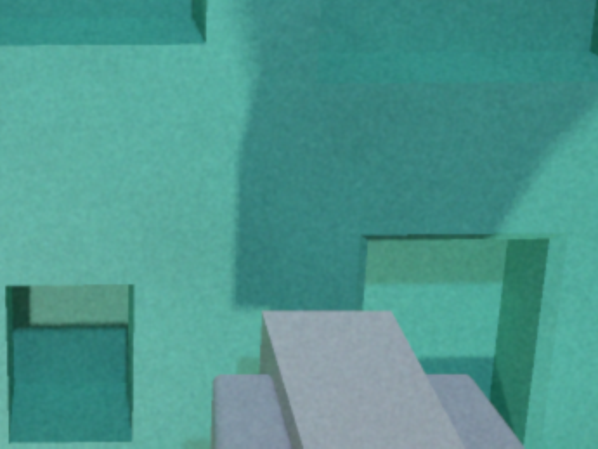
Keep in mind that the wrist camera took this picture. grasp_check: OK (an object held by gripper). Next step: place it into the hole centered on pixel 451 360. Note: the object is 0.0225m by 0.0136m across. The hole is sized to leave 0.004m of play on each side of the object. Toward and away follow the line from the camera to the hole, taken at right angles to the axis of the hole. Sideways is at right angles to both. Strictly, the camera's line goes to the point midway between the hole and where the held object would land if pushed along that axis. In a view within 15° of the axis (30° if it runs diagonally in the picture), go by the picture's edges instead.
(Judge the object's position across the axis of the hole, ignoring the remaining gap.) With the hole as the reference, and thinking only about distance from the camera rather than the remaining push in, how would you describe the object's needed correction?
Further from the camera
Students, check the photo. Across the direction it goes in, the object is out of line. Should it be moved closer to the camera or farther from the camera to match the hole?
Farther
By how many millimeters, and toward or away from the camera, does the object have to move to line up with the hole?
11.1 mm away from the camera.
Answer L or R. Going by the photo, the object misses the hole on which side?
L
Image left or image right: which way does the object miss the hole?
Image left
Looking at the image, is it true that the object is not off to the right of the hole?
Yes
